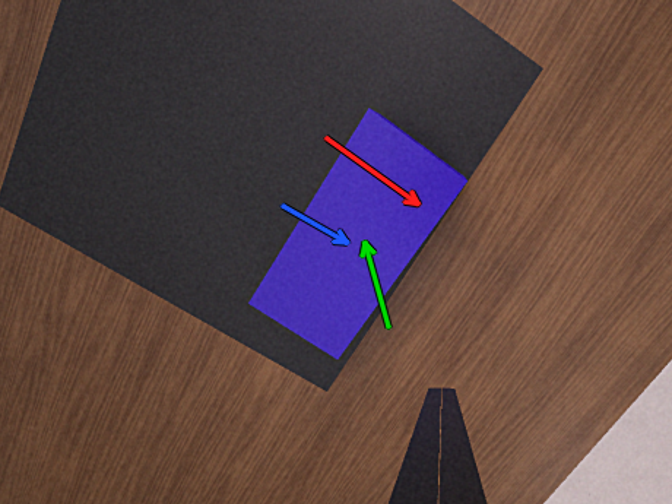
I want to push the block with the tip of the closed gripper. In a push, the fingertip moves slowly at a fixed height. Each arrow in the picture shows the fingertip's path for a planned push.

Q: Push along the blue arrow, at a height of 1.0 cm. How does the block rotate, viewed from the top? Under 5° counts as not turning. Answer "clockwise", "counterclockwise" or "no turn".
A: counterclockwise
